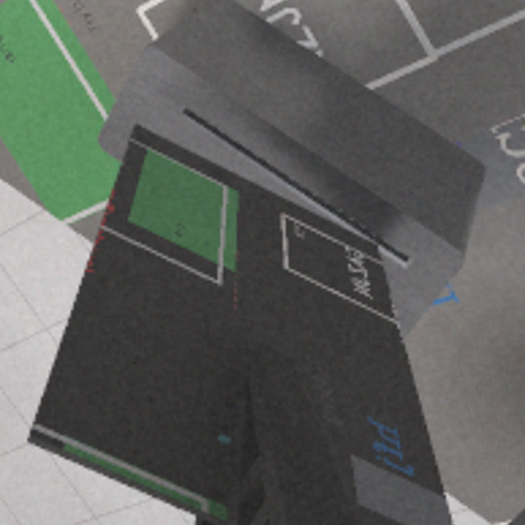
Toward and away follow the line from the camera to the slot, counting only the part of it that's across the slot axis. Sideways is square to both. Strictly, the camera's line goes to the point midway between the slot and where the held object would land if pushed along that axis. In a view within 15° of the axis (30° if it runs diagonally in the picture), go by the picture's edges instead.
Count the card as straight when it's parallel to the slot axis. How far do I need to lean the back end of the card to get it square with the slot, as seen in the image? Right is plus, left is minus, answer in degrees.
-15°
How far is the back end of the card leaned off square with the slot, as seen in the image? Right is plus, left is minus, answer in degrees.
15°
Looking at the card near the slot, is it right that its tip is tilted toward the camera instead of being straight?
No
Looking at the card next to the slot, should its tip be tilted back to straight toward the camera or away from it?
Its tip should be tilted back toward the camera.
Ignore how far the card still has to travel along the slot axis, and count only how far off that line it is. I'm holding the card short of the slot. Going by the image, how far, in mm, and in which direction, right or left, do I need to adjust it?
5.7 mm, right
